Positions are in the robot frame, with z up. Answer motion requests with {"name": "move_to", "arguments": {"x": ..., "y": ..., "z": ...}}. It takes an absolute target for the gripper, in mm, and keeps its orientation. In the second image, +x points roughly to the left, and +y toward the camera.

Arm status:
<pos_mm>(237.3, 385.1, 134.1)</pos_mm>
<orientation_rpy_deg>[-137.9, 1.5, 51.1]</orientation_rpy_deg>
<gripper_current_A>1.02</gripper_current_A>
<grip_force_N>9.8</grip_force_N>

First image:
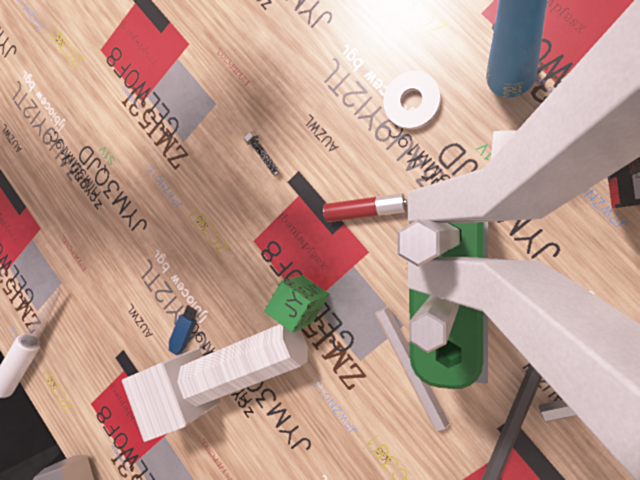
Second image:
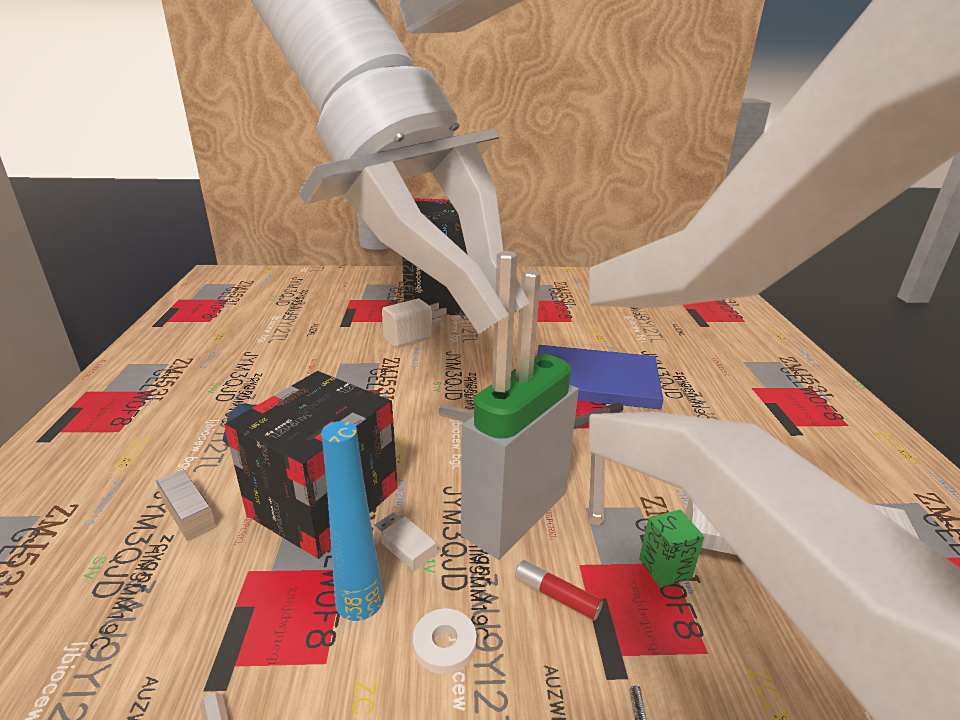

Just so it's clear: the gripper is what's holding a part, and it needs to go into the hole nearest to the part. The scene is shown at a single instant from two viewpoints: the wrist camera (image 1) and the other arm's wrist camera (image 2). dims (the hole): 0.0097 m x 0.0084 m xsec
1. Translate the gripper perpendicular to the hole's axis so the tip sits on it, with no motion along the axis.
{"name": "move_to", "arguments": {"x": 237.2, "y": 385.0, "z": 134.1}}
